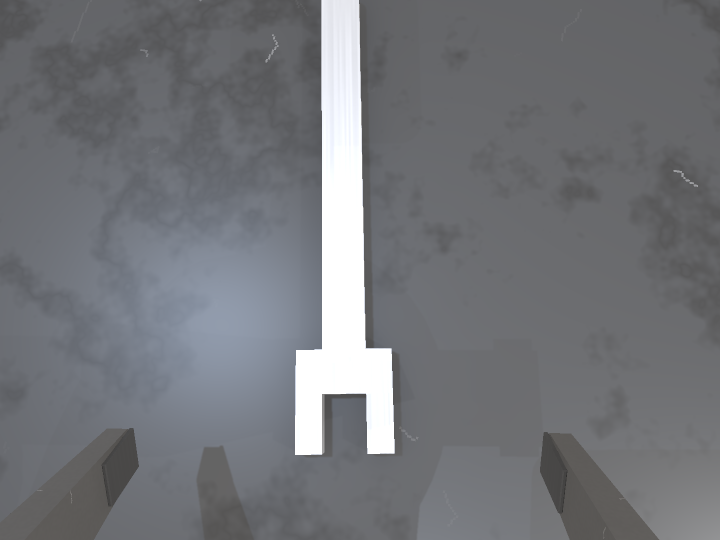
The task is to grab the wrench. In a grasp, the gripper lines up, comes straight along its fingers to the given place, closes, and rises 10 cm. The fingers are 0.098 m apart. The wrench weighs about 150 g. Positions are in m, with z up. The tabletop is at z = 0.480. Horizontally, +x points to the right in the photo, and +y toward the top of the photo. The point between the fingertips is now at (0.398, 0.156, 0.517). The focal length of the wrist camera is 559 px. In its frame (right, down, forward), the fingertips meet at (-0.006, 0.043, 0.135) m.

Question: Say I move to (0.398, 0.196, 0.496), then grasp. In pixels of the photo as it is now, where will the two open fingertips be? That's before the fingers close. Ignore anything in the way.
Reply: (178, 299) and (510, 300)

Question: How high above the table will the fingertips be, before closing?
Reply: 0.016 m

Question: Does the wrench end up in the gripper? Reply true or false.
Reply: false
